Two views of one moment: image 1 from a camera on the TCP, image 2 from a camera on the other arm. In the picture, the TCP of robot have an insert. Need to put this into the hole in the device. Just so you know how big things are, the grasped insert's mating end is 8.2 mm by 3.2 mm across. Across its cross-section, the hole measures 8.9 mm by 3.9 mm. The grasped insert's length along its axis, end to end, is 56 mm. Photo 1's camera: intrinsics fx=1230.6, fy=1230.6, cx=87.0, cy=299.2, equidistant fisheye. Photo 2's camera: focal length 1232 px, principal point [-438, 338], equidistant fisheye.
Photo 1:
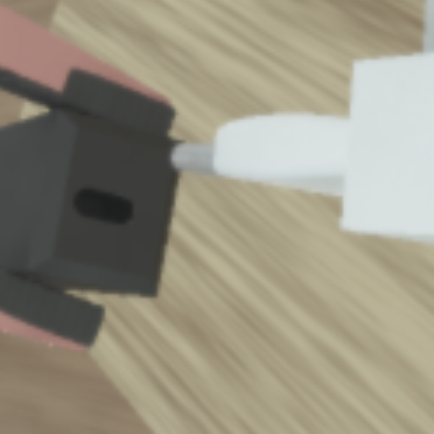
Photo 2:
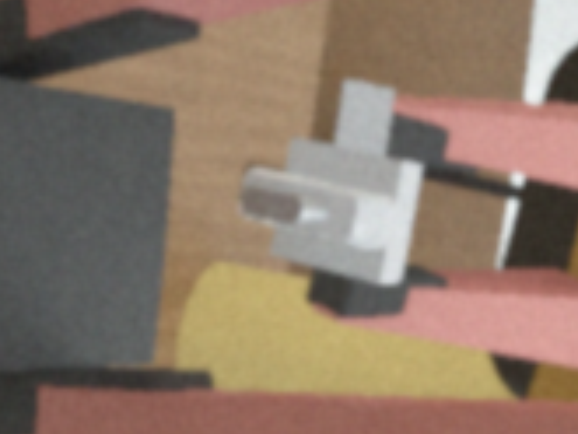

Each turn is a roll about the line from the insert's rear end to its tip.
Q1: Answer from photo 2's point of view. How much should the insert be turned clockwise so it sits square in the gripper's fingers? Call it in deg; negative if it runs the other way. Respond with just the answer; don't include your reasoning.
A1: 5
